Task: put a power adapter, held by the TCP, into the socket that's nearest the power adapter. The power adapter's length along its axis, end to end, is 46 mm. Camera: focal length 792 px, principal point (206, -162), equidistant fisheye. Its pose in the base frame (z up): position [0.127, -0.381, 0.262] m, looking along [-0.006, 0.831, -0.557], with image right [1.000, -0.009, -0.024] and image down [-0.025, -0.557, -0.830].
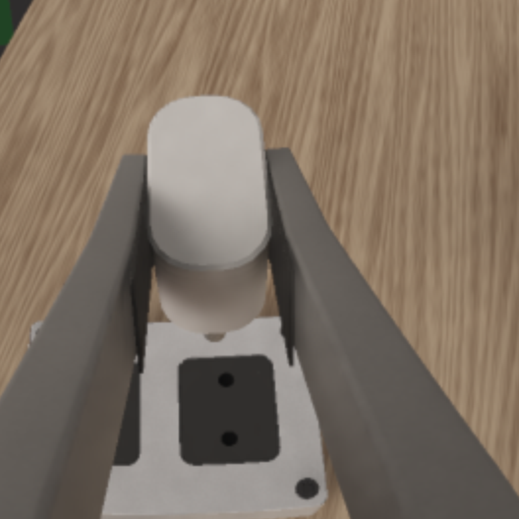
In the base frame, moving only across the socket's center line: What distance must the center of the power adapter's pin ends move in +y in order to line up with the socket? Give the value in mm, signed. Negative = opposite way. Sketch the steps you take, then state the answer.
Move right ≈ 2.8 mm, along [1.00, 0.01, 0.00]
Move away from the camera ≈ -2.7 mm, along [-0.01, 1.00, 0.00]
y: 2.8 × 0.01 + -2.7 × 1.0 = -2.7 mm
So: -2.7
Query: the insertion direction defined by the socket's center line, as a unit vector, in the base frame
[0.00, 0.00, -1.00]
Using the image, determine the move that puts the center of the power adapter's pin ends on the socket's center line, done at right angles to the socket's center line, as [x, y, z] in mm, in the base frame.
[2.8, -2.6, 0.0]
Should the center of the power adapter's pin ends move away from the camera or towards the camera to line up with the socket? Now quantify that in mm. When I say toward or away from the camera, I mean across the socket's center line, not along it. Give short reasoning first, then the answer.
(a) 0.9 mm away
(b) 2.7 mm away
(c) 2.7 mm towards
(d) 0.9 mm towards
Leading end at (212, 290), socket at (227, 409)
Gap along the axis ≈ 86.7 mm
Pushed straight in, it lands at (217, 401)
Its miss has a component of 8.2 px away from the camera
Scale that way ≈ 3.08 px/mm
Offset = 8.2 / 3.08 = 2.7 mm
So: c
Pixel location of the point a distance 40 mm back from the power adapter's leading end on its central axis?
(207, 194)
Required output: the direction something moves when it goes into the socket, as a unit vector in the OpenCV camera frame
[0.02, 0.83, 0.56]
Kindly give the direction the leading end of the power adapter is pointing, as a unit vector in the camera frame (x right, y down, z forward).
[0.02, 0.83, 0.56]
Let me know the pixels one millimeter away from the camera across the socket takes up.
3.1
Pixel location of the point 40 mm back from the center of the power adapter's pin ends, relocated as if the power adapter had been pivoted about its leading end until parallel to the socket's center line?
(207, 194)
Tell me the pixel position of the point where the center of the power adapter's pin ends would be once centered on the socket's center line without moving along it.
(227, 302)
